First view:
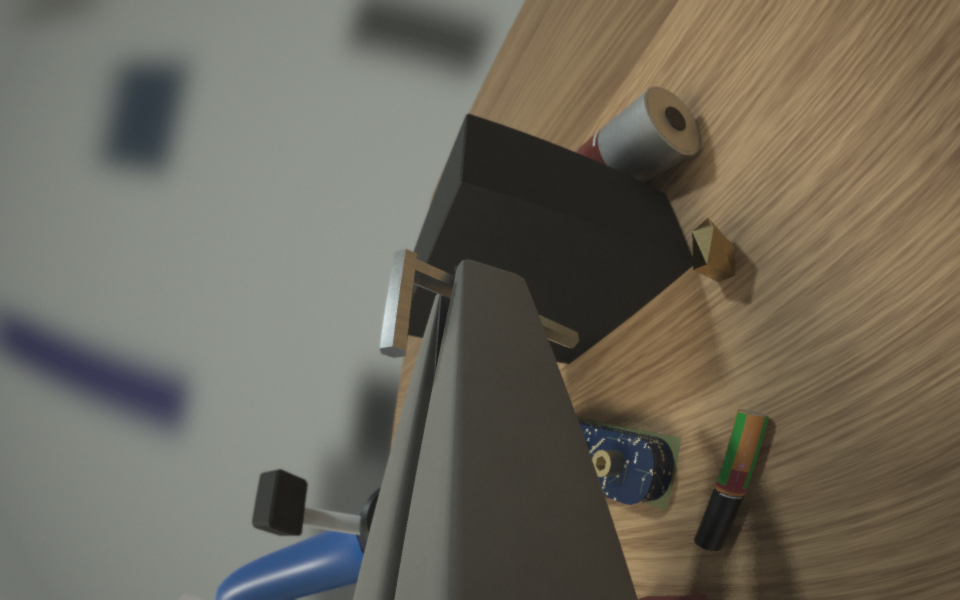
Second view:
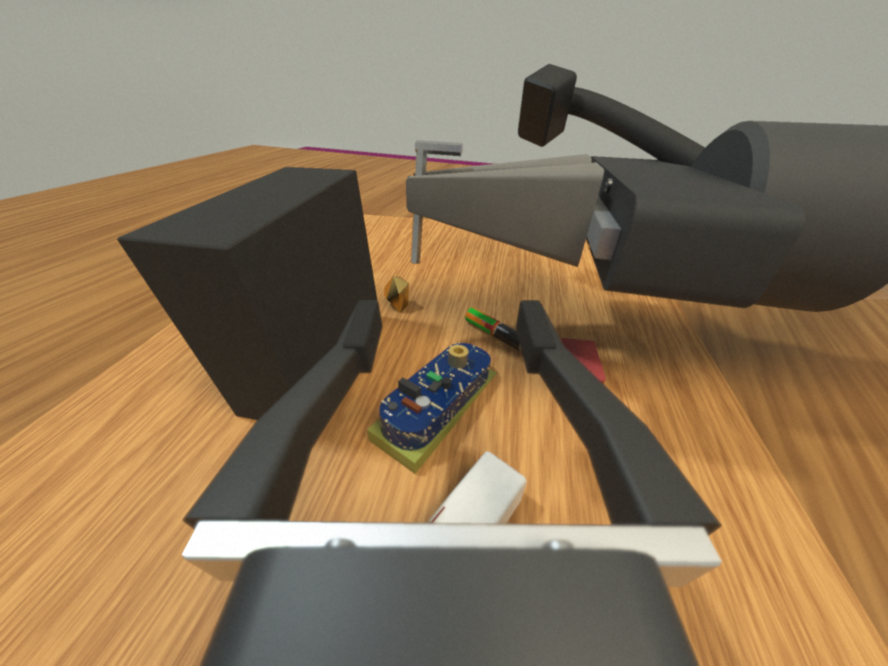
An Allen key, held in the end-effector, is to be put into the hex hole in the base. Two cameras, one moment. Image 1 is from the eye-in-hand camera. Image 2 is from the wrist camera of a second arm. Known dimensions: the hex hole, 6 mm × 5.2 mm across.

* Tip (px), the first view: (572, 340)
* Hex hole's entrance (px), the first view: (600, 463)
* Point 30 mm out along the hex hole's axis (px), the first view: (534, 464)
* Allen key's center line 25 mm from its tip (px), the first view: (511, 313)
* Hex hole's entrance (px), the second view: (458, 350)
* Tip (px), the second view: (415, 263)
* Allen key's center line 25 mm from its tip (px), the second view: (417, 215)
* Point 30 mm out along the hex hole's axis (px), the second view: (463, 299)
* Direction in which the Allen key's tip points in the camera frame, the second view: [-0.09, 0.93, 0.36]
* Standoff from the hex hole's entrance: 32.5 mm
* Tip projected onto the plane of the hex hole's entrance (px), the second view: (414, 314)
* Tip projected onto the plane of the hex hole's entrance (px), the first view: (643, 355)
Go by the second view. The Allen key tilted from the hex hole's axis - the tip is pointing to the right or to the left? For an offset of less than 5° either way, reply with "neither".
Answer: neither
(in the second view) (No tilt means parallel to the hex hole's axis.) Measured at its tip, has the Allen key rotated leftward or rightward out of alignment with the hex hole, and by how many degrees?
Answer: Leftward, 2°
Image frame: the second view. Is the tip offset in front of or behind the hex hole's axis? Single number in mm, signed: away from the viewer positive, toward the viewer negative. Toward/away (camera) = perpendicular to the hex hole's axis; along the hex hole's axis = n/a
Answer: 34.5
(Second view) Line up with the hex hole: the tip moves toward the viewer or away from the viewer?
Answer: Toward
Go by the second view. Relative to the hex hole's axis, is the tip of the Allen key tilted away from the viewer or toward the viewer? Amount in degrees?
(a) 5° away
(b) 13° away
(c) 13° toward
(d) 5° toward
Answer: c
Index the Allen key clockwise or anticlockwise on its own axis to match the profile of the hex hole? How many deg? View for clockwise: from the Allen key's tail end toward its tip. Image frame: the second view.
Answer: Clockwise, 21°
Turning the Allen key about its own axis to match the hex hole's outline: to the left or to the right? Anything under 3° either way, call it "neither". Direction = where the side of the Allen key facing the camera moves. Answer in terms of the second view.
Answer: Left
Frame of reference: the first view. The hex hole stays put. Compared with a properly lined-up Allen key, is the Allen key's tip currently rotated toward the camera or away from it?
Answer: The tip is rotated 12° away from the camera.
